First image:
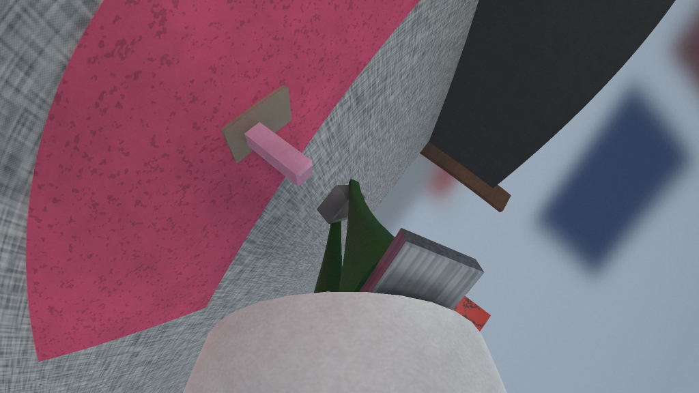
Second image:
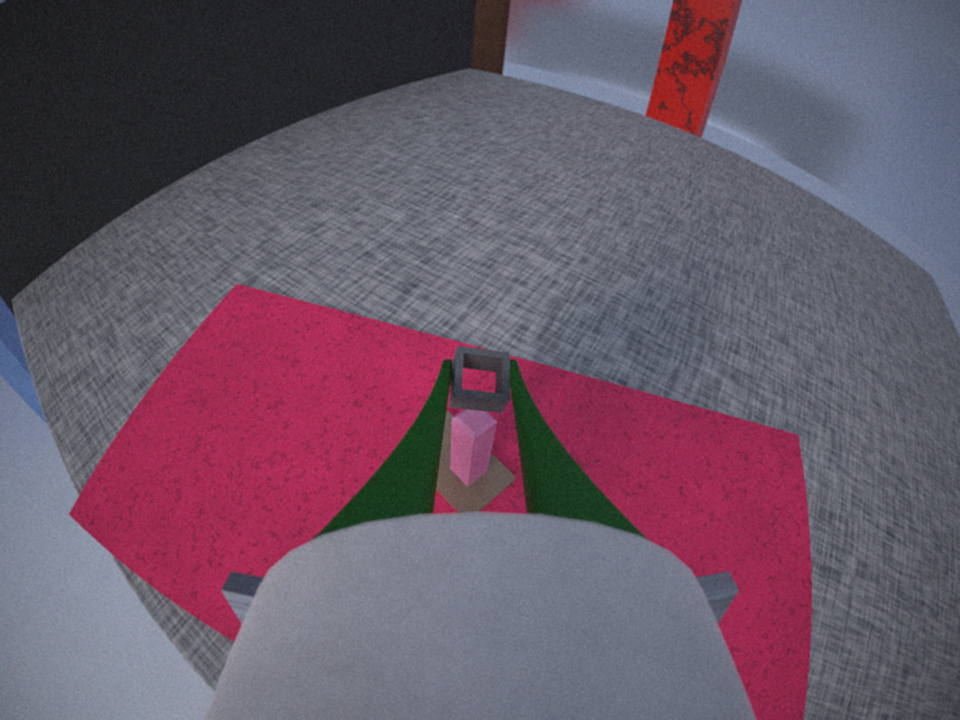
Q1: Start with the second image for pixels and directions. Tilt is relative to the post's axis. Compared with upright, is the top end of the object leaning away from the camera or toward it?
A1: toward
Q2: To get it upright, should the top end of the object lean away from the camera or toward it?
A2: away
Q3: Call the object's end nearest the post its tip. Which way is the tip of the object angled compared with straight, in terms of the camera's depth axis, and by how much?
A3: Away from the camera, 9°
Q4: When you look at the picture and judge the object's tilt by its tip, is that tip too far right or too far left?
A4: The tip is too far left.
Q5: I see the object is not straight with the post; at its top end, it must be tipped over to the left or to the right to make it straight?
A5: It must be tipped to the left.
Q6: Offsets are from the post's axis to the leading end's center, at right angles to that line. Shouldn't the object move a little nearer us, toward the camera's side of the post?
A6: No
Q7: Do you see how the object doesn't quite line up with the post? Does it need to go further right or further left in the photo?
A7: It needs to go further right.
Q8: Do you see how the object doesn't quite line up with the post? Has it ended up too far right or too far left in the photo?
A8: It's ended up too far left.
